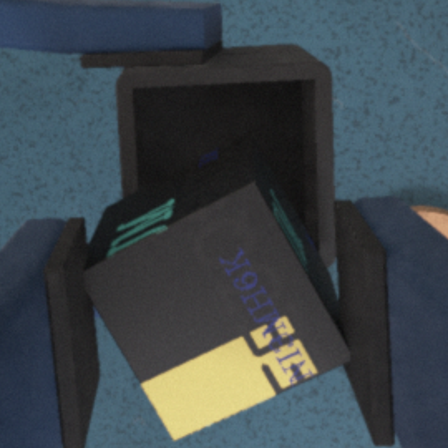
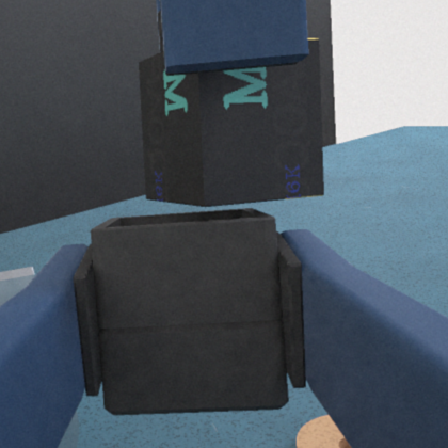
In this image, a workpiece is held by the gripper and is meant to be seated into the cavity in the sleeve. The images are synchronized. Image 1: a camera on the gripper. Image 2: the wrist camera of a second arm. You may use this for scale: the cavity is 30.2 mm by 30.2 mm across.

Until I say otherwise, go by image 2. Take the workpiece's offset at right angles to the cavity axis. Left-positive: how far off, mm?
-10.8 mm
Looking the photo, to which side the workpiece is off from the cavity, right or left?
Right
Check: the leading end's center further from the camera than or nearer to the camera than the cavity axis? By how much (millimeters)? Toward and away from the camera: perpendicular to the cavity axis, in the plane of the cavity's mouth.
Nearer, 1.7 mm
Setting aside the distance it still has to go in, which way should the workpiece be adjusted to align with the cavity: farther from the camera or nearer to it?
Farther
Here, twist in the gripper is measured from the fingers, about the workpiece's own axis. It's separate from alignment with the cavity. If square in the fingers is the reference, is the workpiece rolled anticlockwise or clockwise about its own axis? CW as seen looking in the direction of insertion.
Anticlockwise
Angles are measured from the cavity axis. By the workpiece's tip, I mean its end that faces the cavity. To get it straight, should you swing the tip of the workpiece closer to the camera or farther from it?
closer
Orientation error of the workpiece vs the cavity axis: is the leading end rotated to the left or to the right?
Left
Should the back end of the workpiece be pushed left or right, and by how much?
Left, 2°
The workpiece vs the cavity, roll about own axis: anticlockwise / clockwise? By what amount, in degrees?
Anticlockwise, 26°
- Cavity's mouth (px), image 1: (226, 172)
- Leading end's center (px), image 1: (216, 239)
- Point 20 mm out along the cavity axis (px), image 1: (232, 202)
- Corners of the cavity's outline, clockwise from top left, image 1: (132, 88), (314, 79), (319, 255), (142, 260)
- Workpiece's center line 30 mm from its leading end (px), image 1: (213, 312)
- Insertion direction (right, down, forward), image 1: [0.09, -0.16, 0.98]
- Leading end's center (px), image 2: (229, 198)
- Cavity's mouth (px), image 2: (180, 217)
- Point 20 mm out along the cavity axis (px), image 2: (174, 127)
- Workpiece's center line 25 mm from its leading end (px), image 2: (224, 81)
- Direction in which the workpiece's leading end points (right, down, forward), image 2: [0.06, 1.00, 0.06]
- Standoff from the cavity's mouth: 3.6 mm
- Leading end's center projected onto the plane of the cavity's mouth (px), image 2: (230, 214)
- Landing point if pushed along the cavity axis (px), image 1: (216, 233)
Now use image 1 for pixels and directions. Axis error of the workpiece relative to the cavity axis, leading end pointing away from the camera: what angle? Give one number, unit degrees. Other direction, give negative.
-1
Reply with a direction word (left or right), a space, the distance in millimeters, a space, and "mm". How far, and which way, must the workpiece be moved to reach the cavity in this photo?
right 3.1 mm
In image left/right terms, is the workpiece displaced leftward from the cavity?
Yes
